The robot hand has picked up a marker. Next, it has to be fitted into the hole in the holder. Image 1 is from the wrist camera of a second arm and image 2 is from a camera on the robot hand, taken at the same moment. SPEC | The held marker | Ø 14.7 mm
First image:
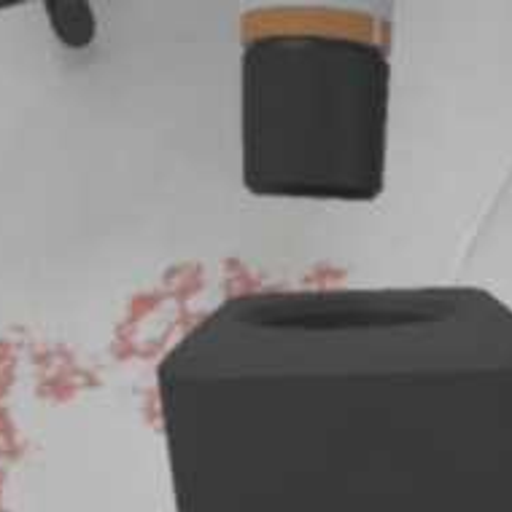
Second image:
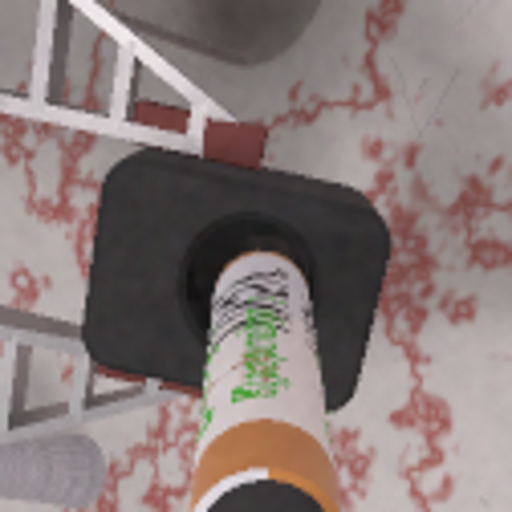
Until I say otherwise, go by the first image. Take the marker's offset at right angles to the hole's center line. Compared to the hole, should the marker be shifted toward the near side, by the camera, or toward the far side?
Toward the near side, 2 mm.
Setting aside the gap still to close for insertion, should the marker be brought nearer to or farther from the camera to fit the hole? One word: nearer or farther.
nearer
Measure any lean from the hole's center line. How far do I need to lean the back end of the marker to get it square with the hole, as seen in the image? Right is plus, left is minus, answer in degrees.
-4°
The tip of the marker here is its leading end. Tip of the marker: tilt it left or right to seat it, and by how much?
Right by 4°
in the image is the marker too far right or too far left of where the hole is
too far left
